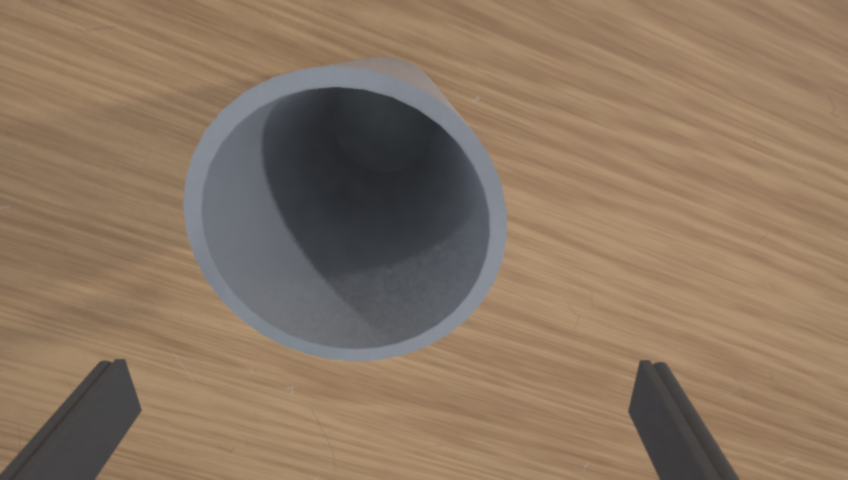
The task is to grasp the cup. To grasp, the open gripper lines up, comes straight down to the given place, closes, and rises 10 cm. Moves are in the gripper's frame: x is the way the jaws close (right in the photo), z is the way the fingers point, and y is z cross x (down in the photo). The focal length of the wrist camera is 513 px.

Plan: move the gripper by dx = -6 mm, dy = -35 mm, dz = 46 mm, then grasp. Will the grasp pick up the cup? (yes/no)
yes

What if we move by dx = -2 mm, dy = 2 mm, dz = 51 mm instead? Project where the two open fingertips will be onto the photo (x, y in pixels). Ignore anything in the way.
(214, 275) and (564, 275)

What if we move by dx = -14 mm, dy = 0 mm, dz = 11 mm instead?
(99, 350) and (553, 351)

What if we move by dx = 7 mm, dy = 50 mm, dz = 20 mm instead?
(238, 468) and (603, 470)
